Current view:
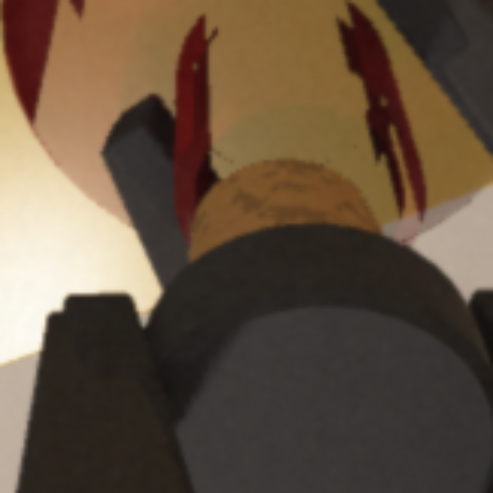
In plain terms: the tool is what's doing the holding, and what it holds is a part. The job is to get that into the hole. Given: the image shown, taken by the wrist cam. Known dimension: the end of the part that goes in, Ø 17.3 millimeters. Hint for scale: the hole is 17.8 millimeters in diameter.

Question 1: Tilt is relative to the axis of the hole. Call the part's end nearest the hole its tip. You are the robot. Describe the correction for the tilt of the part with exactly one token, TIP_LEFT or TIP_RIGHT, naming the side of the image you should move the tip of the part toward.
TIP_RIGHT
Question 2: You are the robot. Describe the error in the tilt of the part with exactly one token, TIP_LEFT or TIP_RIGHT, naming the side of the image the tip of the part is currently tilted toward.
TIP_LEFT
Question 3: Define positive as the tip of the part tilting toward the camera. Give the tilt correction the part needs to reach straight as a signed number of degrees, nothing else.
-4
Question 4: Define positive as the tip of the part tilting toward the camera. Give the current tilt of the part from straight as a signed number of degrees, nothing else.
4
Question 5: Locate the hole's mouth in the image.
[298, 197]
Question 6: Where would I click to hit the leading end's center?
[282, 237]
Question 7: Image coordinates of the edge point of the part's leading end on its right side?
[375, 227]
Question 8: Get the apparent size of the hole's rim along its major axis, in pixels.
211
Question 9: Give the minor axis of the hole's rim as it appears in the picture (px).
180
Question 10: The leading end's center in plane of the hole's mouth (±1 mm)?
no
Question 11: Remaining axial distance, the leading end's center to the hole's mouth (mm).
7 mm
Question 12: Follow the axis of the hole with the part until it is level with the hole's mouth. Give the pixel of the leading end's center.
[278, 195]
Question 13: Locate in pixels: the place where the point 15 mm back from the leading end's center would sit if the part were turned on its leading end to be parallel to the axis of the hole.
[294, 337]
